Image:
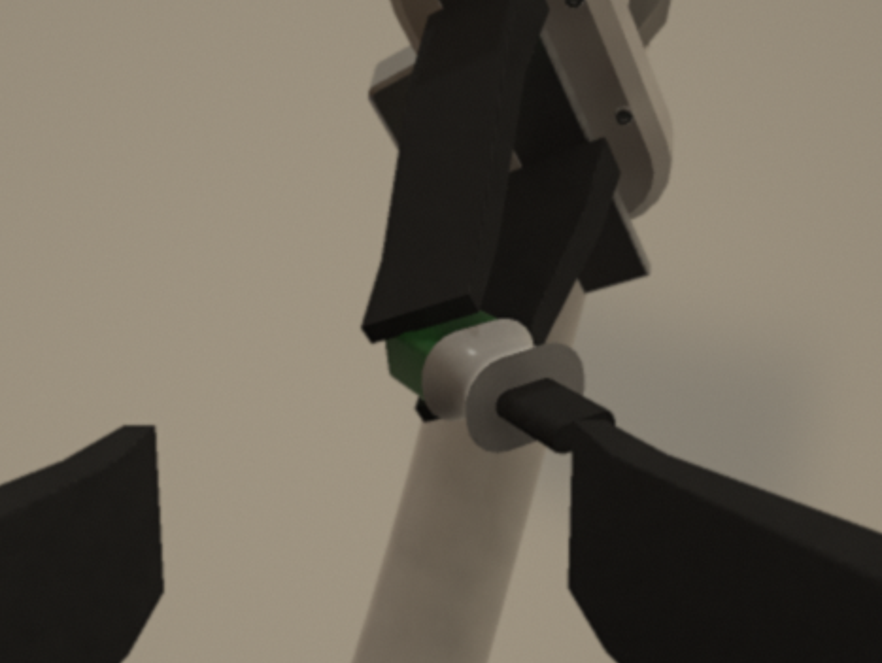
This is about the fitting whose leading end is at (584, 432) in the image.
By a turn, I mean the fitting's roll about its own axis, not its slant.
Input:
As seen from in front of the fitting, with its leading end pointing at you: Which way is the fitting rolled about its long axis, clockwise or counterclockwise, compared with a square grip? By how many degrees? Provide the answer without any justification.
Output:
24° clockwise
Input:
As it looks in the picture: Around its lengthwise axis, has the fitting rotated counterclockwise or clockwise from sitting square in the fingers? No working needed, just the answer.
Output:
Clockwise
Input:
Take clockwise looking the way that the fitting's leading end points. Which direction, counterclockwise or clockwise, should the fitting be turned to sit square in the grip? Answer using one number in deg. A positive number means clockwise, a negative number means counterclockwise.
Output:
24
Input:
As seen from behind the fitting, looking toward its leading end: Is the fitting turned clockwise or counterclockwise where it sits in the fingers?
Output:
Counterclockwise
